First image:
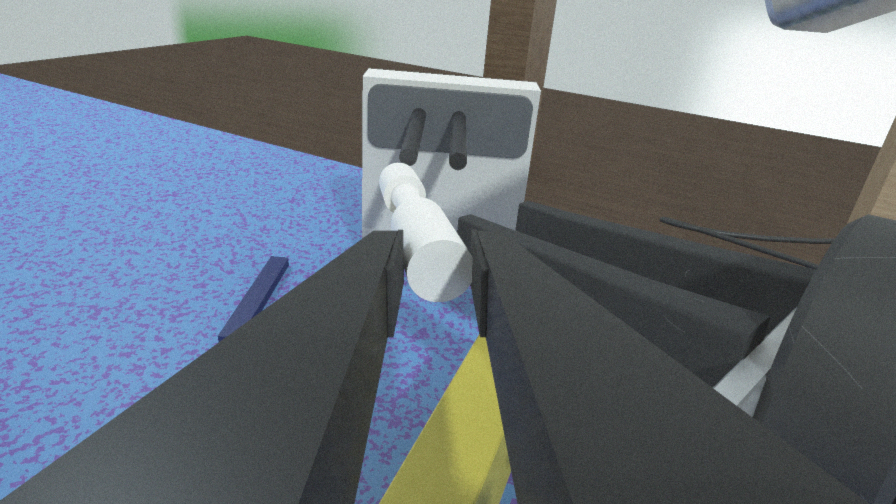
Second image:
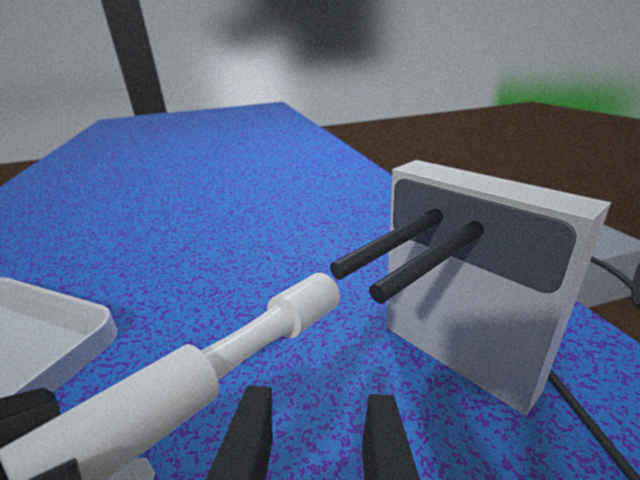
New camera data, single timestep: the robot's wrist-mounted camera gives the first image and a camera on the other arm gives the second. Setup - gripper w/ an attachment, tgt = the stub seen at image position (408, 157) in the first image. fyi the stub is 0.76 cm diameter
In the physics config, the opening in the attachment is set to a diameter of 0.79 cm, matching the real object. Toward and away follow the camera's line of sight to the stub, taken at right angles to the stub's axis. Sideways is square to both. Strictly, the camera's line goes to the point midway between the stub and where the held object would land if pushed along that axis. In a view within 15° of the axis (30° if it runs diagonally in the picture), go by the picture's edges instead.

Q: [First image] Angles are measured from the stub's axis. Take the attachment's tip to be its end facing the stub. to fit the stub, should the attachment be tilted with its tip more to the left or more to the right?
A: right

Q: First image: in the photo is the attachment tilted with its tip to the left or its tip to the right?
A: left

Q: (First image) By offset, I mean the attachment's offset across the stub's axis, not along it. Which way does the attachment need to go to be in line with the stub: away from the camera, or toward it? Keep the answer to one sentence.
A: It needs to go toward the camera.

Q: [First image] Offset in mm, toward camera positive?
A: -10 mm

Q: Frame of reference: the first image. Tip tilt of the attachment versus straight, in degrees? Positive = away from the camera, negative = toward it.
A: +10.9°

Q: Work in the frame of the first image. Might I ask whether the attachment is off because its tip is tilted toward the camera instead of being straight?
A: No

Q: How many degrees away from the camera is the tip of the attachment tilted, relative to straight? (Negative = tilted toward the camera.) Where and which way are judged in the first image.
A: 10.9°

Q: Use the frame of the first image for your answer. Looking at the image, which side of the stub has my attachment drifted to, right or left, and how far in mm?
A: Left, 1 mm

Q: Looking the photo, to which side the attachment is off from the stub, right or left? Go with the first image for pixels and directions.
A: Left
